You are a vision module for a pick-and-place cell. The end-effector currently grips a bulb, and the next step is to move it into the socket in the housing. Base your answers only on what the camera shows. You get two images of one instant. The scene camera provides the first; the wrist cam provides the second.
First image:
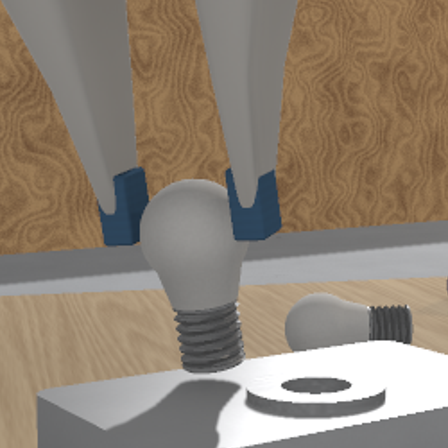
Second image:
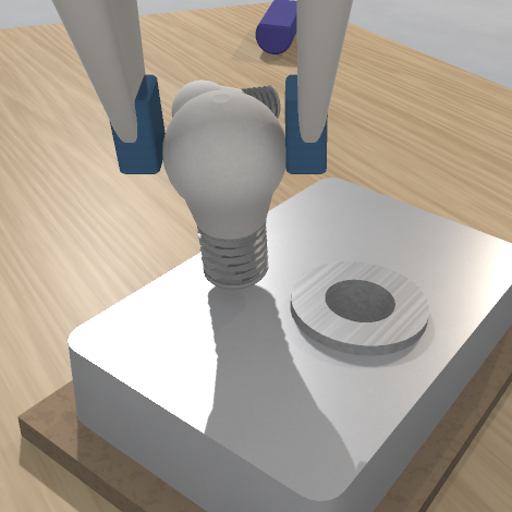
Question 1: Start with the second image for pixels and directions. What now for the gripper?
Swing the bulb's top 4° right and 9° away from the camera, pivoting on its lower end. Shift the bulb 0.0261 m right and 0.0057 m toward the camera. Then slide it straight in.
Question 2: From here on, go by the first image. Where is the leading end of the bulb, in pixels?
(214, 363)
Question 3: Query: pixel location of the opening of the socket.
(316, 385)
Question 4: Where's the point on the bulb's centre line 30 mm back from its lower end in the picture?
(194, 227)
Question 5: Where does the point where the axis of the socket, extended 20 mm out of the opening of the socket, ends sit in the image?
(317, 287)
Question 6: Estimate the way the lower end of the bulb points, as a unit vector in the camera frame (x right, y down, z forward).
[0.11, 0.97, 0.21]
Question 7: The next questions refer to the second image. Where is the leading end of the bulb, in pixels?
(235, 268)
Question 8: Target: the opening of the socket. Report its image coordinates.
(360, 300)
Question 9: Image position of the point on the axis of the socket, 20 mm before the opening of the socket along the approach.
(372, 215)
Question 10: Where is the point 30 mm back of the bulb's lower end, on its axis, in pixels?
(225, 147)
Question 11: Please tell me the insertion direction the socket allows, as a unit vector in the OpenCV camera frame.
[-0.08, 0.85, 0.52]
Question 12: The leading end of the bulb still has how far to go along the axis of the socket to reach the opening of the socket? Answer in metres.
0.0012 m
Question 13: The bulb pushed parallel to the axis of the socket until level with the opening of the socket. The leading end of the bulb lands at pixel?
(235, 273)
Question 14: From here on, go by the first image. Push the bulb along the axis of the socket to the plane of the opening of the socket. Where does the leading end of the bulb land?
(214, 368)
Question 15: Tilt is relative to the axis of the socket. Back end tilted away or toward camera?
toward
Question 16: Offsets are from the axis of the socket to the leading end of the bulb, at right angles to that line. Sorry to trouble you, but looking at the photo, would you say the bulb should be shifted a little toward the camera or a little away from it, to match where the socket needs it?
toward
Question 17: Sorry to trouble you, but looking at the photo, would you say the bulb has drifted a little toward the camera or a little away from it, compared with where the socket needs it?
away
